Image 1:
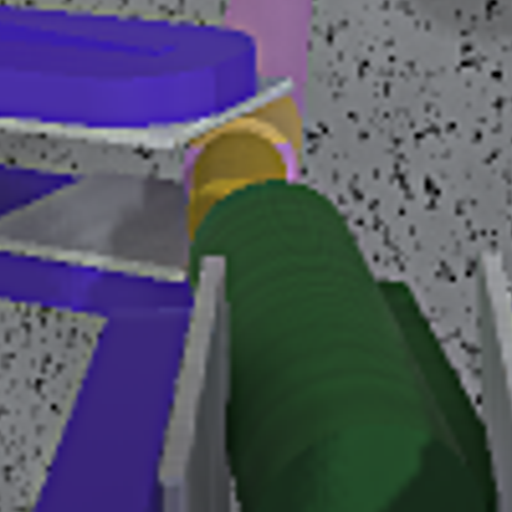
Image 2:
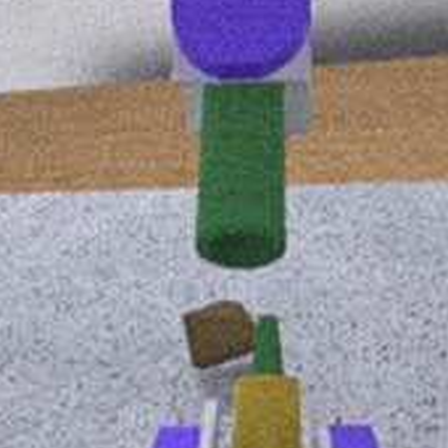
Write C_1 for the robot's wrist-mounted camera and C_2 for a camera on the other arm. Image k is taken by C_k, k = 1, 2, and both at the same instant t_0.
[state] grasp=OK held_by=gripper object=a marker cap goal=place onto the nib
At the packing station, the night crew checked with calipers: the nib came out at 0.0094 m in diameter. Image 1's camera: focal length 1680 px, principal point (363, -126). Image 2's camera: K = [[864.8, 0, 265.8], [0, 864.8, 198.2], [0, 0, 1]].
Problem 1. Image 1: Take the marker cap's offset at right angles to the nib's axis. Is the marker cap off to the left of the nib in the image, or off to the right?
It's off to the right.
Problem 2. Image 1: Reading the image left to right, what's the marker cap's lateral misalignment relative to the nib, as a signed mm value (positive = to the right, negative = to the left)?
+3.9 mm
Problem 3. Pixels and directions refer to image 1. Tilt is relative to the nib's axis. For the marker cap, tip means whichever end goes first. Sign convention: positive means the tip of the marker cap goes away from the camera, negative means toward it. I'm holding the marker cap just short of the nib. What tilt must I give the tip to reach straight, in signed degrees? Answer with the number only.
-3
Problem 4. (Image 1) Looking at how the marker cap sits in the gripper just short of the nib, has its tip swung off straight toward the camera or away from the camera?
Its tip has swung 3° away from the camera.
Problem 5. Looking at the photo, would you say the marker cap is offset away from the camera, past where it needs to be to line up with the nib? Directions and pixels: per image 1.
No
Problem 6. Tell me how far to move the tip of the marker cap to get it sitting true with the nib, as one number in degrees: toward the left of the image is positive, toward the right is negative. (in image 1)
-9°
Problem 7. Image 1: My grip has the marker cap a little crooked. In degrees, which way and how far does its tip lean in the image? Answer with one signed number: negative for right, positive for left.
9°
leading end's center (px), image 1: (271, 259)
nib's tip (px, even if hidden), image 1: (225, 257)
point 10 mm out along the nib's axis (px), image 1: (216, 304)
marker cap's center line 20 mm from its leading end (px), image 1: (308, 363)
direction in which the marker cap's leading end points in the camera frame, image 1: [-0.18, -0.14, 0.97]
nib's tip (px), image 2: (268, 316)
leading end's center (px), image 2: (240, 249)
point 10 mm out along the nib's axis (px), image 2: (268, 247)
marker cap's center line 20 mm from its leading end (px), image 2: (242, 138)
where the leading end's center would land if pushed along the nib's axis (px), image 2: (238, 325)
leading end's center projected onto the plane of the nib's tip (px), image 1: (276, 209)
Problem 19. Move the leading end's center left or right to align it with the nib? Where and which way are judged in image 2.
right
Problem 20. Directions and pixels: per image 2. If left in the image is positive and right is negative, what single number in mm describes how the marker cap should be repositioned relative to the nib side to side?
-4.0 mm
